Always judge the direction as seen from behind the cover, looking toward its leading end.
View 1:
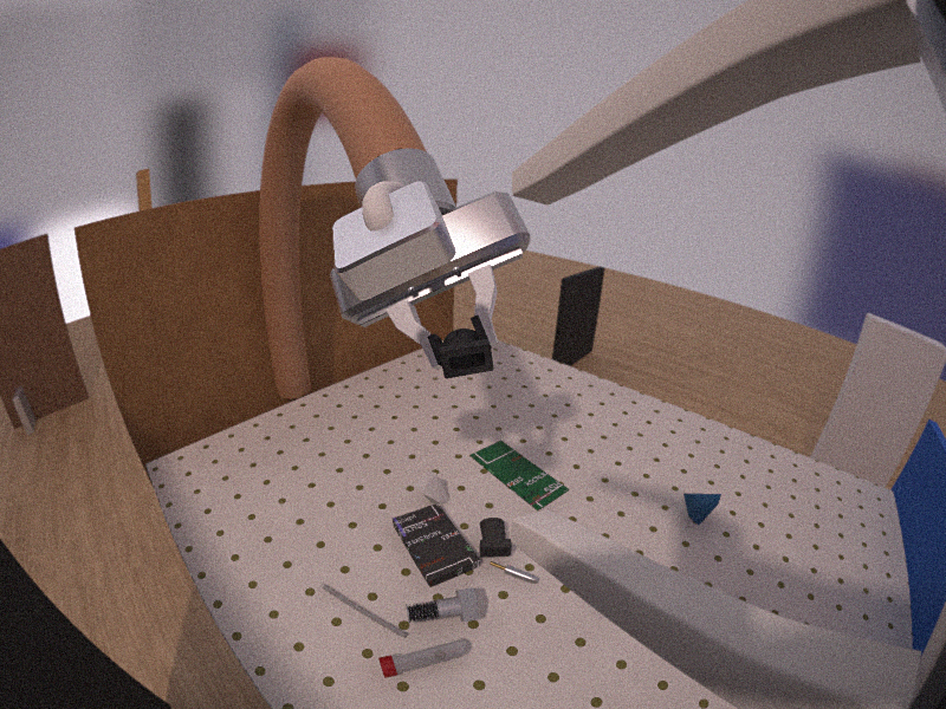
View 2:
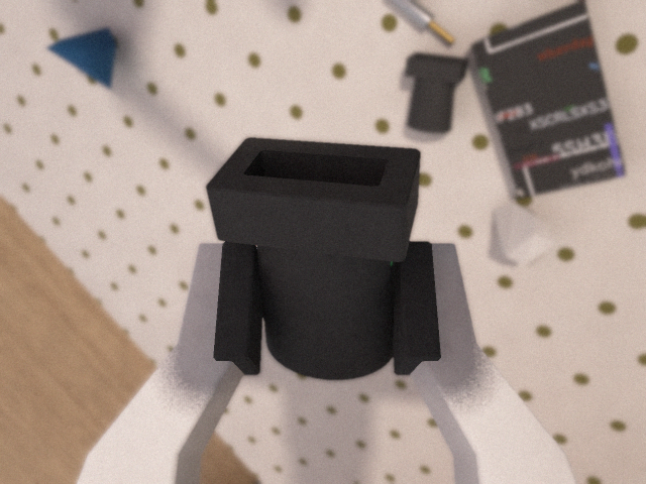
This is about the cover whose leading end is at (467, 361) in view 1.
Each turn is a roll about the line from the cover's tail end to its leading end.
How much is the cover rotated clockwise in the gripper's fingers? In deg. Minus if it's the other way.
-14.9
